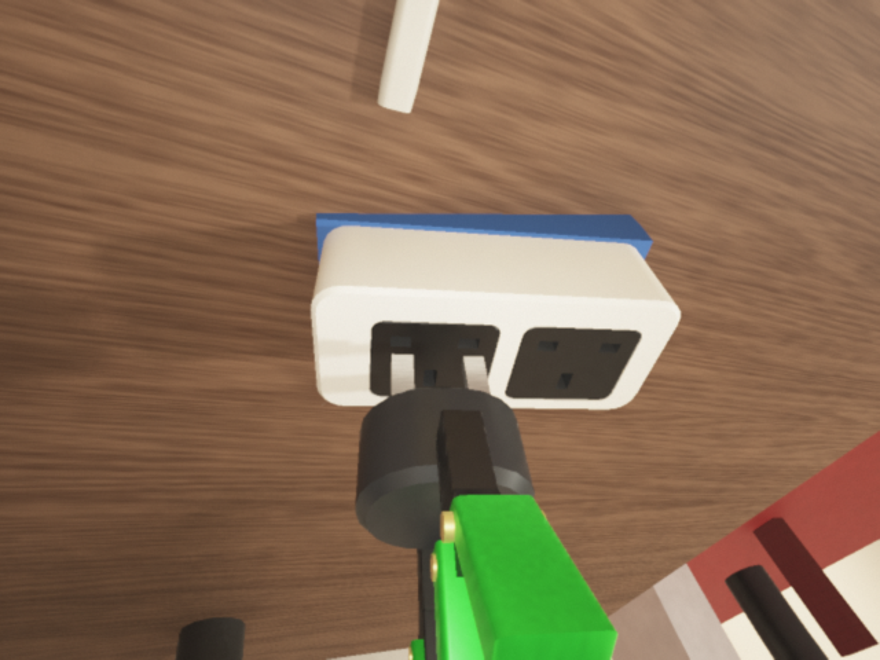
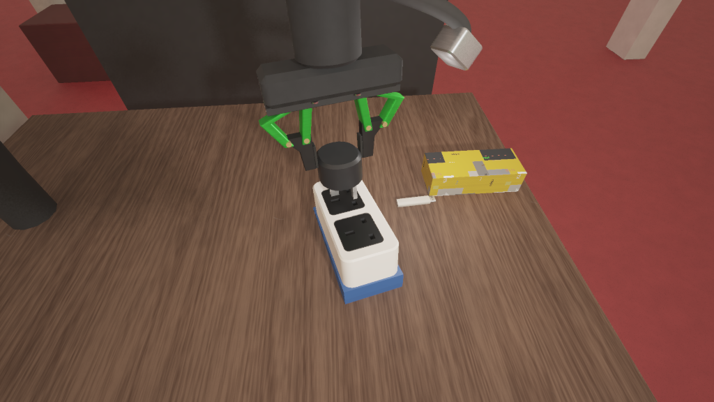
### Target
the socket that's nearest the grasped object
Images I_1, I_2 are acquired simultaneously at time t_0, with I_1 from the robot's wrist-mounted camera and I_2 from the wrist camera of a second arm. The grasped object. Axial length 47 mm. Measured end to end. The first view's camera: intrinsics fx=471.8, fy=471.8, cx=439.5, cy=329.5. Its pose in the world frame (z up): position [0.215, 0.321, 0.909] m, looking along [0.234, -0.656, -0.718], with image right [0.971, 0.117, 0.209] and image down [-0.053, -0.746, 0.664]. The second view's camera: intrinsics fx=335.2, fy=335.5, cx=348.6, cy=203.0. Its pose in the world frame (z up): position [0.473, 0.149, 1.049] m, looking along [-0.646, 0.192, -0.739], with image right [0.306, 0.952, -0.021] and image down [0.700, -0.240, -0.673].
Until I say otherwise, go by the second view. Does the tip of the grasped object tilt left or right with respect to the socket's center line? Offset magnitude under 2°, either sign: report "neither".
neither

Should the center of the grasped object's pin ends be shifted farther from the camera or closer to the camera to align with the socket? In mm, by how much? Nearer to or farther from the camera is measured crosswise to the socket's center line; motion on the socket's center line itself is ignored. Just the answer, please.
0 mm

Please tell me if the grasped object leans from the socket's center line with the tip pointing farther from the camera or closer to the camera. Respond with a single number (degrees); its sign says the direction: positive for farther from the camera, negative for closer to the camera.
-0.2
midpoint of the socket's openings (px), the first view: (432, 363)
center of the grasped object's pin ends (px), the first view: (434, 379)
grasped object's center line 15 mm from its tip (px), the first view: (437, 417)
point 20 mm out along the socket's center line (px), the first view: (436, 410)
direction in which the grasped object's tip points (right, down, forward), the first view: [-0.08, -0.67, 0.74]
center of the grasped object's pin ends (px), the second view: (341, 193)
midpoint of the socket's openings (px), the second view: (342, 198)
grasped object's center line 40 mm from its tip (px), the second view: (338, 158)
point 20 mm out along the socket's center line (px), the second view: (340, 182)
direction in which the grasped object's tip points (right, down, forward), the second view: [0.06, 0.76, 0.65]
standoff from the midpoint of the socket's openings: 8 mm
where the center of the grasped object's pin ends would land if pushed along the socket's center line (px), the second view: (342, 198)
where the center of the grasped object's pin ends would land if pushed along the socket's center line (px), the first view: (432, 363)
